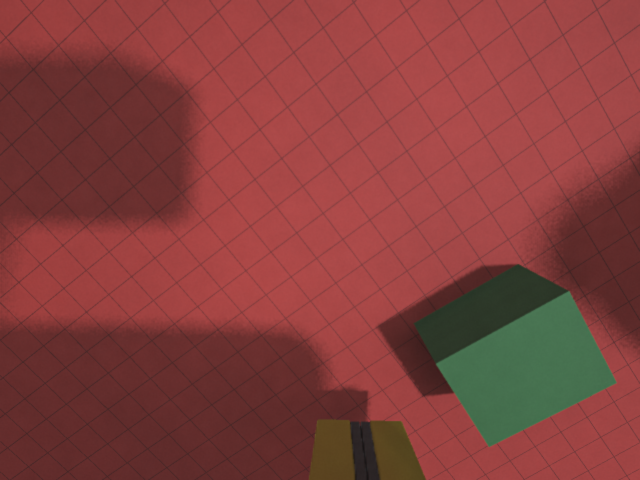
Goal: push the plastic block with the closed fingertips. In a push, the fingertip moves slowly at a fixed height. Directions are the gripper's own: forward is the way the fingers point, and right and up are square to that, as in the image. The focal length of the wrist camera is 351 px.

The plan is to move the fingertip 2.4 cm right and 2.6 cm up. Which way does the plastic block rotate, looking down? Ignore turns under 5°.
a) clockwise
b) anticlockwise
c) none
a

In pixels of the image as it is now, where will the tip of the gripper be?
(469, 344)
